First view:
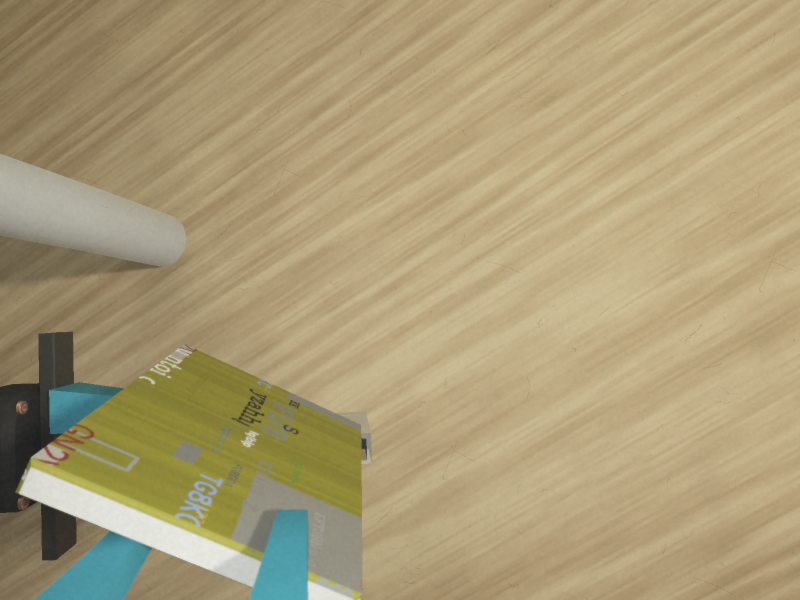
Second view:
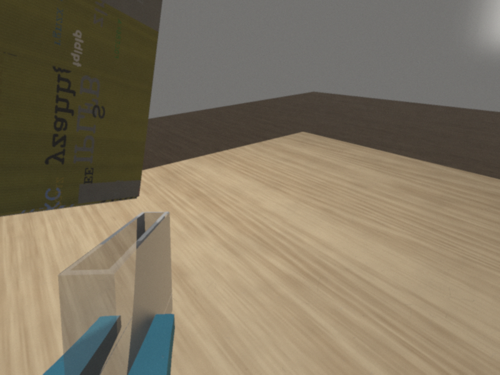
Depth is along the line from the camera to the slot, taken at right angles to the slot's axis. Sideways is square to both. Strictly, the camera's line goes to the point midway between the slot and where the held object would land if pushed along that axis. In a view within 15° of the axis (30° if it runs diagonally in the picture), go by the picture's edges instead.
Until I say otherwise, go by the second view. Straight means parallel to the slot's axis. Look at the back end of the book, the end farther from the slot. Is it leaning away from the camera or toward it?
Toward it

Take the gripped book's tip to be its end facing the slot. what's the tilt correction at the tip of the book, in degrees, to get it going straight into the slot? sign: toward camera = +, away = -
+5°

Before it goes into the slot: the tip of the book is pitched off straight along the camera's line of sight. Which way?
Away from the lens

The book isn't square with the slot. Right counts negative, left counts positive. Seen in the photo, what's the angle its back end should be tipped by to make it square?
8°

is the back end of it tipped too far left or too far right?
right

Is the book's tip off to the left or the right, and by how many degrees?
The left, 8°

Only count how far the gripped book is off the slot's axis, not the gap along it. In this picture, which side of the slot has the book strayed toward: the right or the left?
It has strayed toward the left.

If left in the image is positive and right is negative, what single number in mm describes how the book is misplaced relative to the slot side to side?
+20.8 mm
